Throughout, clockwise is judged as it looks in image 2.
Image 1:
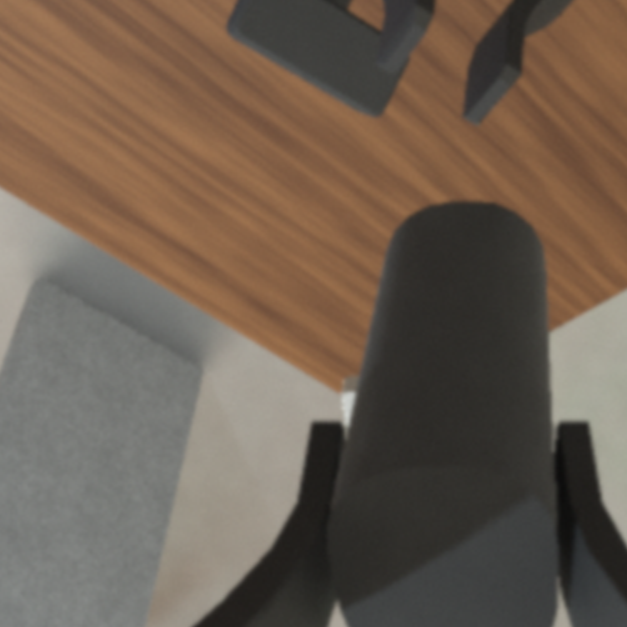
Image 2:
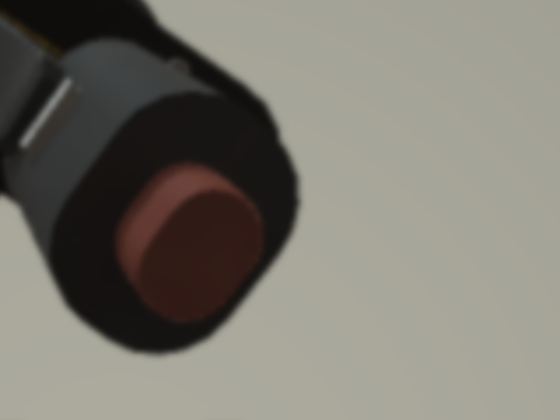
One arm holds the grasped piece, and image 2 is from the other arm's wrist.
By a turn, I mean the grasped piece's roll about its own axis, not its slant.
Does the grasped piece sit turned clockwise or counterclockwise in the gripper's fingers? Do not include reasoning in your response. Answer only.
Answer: clockwise
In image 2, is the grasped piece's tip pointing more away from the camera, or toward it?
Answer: toward
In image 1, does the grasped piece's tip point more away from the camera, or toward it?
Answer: away
